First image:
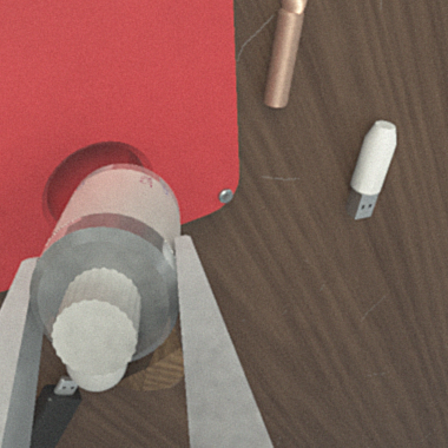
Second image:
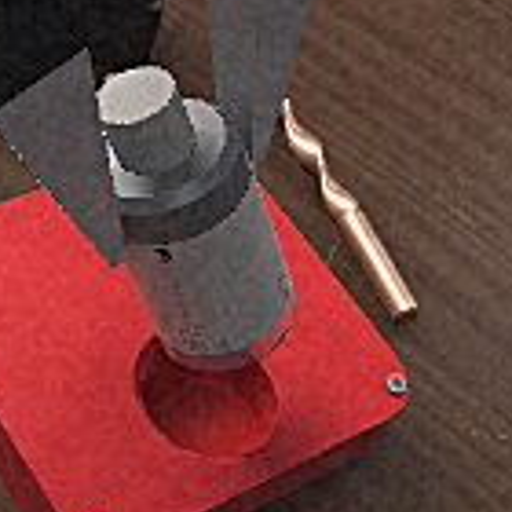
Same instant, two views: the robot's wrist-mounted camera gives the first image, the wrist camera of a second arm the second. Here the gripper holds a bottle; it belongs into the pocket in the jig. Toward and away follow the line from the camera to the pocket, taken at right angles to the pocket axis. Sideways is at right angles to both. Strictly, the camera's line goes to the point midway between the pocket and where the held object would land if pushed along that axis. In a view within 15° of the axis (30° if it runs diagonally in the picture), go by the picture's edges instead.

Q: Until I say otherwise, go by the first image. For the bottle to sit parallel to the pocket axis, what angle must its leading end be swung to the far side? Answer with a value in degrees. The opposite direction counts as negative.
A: -27

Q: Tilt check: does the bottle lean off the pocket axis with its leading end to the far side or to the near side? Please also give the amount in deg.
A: Far side, 27 degrees

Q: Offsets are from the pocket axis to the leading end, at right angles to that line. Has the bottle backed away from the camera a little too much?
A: No

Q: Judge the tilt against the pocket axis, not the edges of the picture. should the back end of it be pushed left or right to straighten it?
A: right

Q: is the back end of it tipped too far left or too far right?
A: left
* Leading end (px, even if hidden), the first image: [124, 214]
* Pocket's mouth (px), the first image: [99, 193]
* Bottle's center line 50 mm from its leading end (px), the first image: [101, 310]
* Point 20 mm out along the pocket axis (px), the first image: [125, 234]
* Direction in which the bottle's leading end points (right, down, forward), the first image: [0.08, -0.27, 0.96]
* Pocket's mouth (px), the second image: [212, 389]
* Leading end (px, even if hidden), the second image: [228, 319]
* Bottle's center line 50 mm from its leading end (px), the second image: [151, 134]
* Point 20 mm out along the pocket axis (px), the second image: [240, 335]
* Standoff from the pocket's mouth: 18.1 mm
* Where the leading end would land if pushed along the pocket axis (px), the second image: [204, 369]
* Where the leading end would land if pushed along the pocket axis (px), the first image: [101, 178]

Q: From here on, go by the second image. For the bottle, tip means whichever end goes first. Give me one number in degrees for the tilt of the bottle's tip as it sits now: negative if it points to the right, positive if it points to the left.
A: -30°
